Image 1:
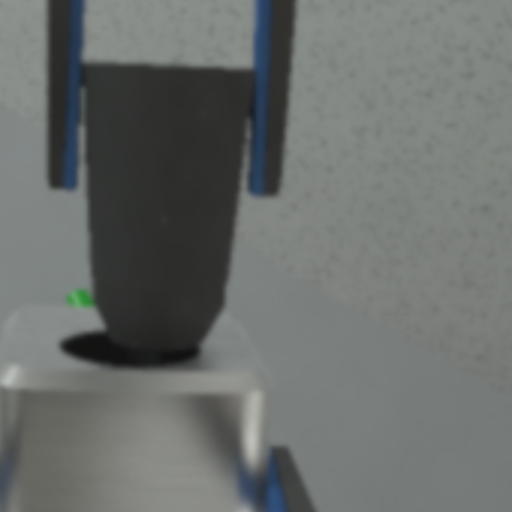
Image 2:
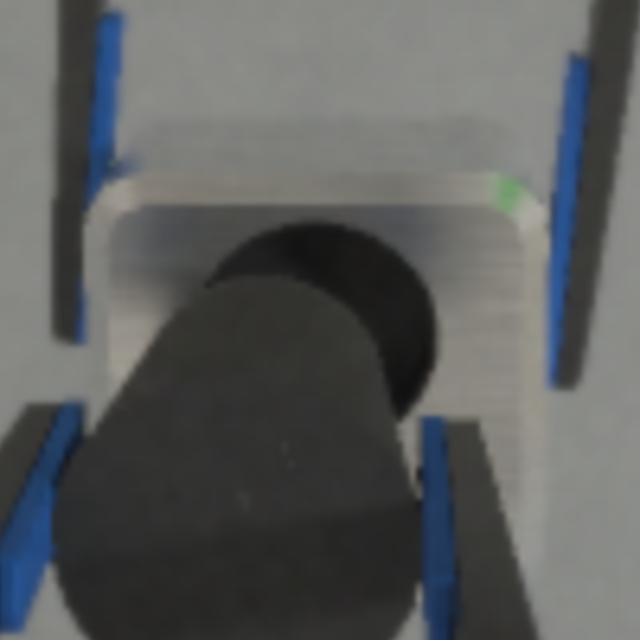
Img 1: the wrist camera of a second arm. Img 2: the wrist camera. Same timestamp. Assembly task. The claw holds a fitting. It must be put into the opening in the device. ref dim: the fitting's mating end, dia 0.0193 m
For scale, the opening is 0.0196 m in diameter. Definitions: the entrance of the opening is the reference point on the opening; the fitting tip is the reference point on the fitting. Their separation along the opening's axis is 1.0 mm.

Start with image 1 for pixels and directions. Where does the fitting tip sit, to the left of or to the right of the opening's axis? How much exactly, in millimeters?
3.8 mm right
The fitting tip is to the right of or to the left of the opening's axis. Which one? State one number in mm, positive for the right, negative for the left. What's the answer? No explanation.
3.8
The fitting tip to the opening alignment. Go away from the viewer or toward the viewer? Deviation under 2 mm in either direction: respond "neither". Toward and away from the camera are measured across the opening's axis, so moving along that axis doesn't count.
Toward
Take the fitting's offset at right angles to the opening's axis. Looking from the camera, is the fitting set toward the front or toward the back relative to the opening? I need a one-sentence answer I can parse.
It is set toward the back.
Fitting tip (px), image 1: (157, 337)
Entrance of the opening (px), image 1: (129, 347)
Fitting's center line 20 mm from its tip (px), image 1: (162, 201)
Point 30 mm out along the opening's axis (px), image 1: (137, 138)
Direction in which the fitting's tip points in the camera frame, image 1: [-0.04, 1.00, 0.01]
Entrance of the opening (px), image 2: (315, 339)
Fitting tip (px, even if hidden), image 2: (266, 368)
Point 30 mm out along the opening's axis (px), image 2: (303, 463)
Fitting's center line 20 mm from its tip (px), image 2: (253, 450)
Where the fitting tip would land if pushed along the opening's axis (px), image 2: (267, 365)
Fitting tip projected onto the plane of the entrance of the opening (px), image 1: (156, 343)
